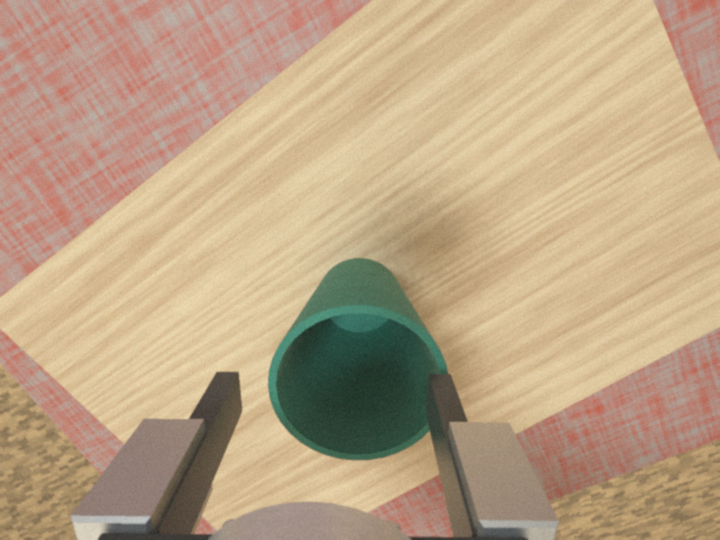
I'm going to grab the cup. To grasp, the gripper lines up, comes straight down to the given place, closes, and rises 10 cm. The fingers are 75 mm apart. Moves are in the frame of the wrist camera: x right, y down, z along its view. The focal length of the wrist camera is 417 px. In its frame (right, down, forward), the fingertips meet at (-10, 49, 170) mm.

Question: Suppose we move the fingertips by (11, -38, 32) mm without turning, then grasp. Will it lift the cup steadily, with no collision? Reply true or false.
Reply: true
